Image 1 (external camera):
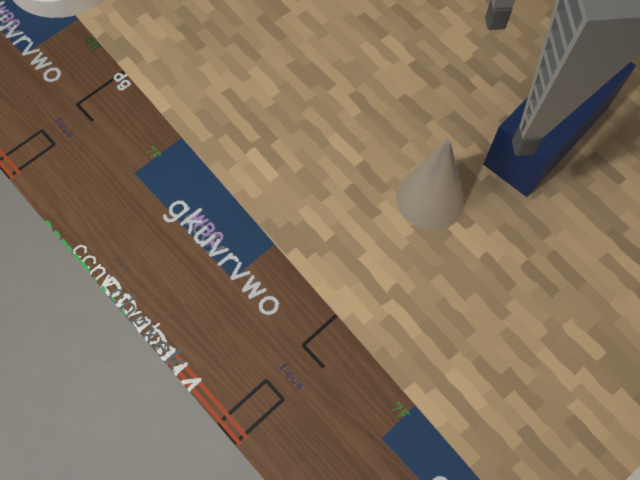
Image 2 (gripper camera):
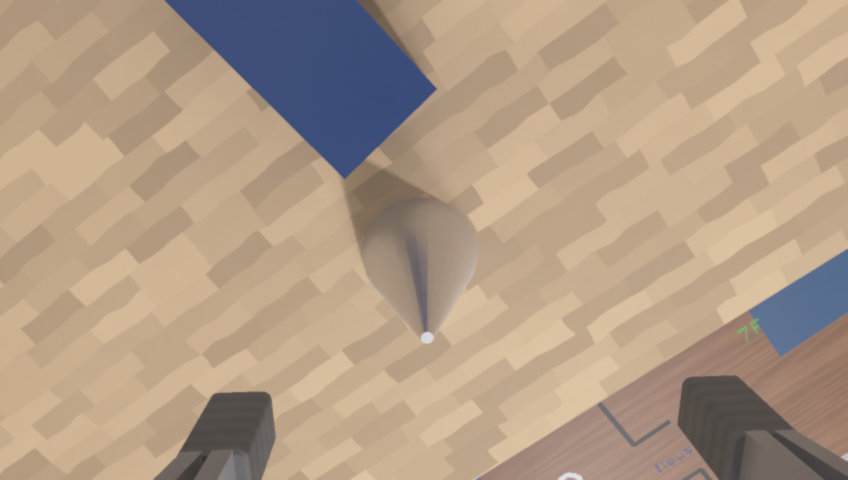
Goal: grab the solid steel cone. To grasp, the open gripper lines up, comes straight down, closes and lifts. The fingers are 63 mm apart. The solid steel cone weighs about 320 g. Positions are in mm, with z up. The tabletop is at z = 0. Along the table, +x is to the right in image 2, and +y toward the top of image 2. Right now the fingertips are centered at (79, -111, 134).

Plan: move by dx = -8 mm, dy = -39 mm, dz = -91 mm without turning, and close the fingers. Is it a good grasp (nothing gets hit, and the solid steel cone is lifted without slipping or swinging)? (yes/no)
no

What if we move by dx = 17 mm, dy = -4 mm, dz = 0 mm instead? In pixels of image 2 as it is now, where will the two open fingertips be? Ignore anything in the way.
(386, 438) and (780, 424)

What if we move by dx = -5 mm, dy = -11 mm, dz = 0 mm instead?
(250, 477) and (641, 462)

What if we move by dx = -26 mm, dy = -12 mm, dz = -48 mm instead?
(212, 344) and (476, 335)

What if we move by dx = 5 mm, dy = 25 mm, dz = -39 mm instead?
(330, 198) and (633, 191)

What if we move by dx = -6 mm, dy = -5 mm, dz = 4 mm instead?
(231, 462) and (648, 447)
